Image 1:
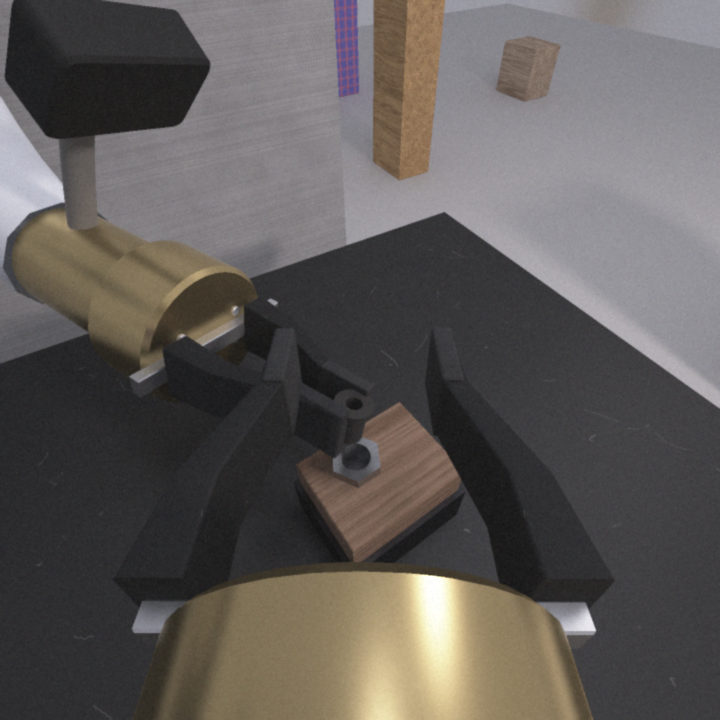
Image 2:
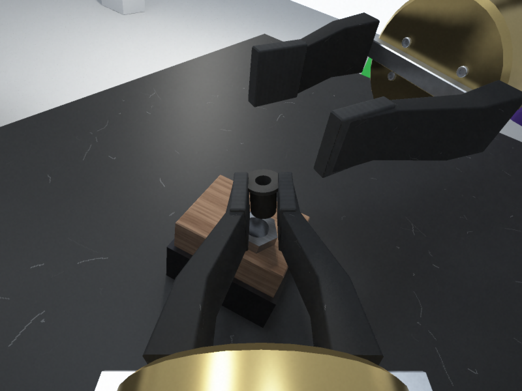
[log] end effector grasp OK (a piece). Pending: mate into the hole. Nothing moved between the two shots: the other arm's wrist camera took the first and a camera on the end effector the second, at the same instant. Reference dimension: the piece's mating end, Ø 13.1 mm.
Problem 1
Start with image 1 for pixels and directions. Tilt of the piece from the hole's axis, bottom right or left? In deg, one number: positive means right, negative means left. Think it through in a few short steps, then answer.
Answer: Bottom at (348, 432)
10 mm back along its center line: (351, 417)
If it were straight, that would be at (347, 420)
The difference has a component of 4.2 px right
At about 2.29 px/mm, that's 4.2 / 2.29 = 1.8 mm
Its back end leans asin(1.8 / 10) = 10° that way, so its bottom points left
Final answer: -10

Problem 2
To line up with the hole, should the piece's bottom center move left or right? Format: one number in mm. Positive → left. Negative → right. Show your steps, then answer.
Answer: Bottom at (348, 432), hole at (355, 456)
Gap along the axis ≈ 18.2 mm
Pushed straight in, it lands at (349, 452)
Its miss has a component of 5.7 px left
Scale that way ≈ 2.07 px/mm
Offset = 5.7 / 2.07 = 2.8 mm
Final answer: -2.8

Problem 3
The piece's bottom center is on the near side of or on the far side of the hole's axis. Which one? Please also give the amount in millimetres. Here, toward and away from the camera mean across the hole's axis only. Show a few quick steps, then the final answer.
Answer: Image 1: bottom at (348, 432), hole at (355, 456)
Image 2: bottom at (263, 209), hole at (256, 227)
Let g be the gap along the axis, d the offset away from image 1's camera, and s the offset to the right in image 1
s ≈ -2.8 mm
In image 1 it looks 10.8 mm out along the axis: 0.48 g + 0.88 d + 0.01 s = 10.8
In image 2 it looks 9.3 mm out along the axis: 0.66 g - 0.57 d + 0.49 s = 9.3
Solving: g = 18.2 mm, d = 2.4 mm
Final answer: far side, 2.4 mm

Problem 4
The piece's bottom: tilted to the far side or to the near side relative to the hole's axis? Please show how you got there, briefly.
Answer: Bottom at (348, 432)
10 mm back along its center line: (351, 417)
If it were straight, that would be at (347, 420)
The difference has a component of 2.9 px to the far side
At about 1.93 px/mm, that's 2.9 / 1.93 = 1.5 mm
Its back end leans asin(1.5 / 10) = 9° that way, so its bottom points to the near side
Final answer: near side
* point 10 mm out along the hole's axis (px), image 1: (355, 446)
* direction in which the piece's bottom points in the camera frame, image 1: [-0.15, 0.77, 0.62]
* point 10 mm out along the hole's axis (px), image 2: (260, 215)
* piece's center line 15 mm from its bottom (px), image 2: (263, 186)
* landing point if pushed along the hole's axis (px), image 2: (255, 232)
